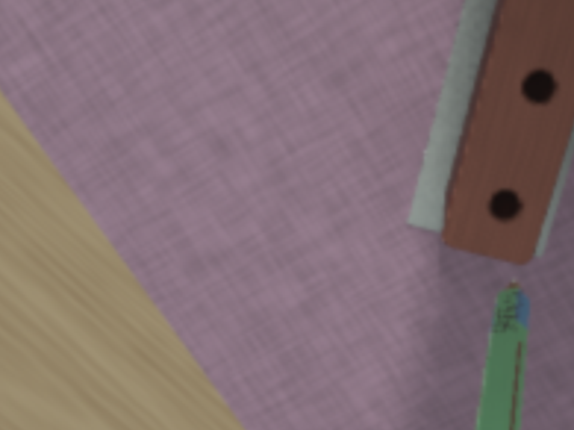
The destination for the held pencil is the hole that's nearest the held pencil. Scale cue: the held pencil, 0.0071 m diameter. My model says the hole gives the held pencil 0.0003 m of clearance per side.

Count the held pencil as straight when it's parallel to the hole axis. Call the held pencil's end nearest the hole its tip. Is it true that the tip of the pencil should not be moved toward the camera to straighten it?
Yes

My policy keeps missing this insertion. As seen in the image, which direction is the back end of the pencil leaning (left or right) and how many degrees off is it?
Left, 6 degrees
